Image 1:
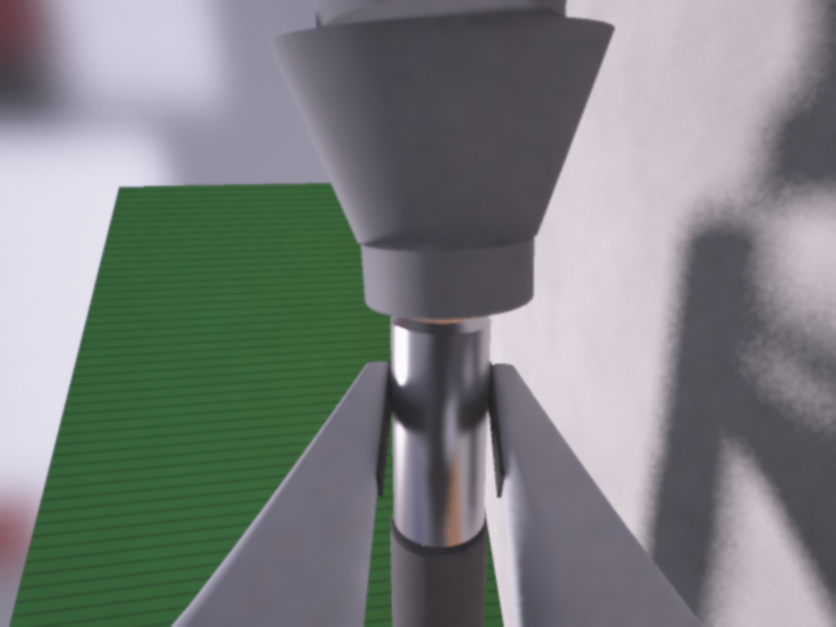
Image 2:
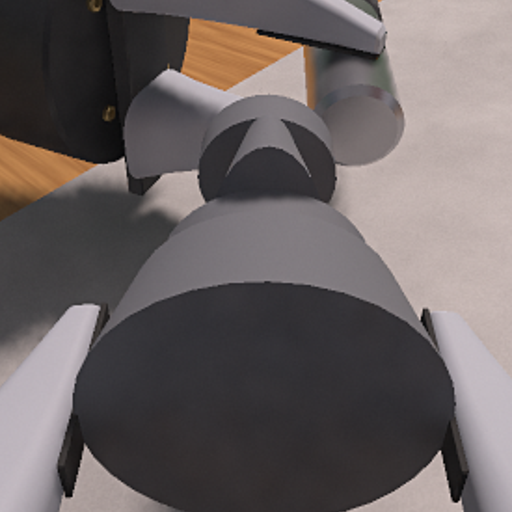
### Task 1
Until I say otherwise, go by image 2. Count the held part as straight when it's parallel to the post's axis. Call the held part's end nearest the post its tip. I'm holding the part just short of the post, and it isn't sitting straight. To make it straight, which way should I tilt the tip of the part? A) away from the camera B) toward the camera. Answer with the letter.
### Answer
B
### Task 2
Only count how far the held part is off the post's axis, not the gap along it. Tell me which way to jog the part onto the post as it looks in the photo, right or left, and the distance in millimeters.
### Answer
Right, 22.2 millimeters
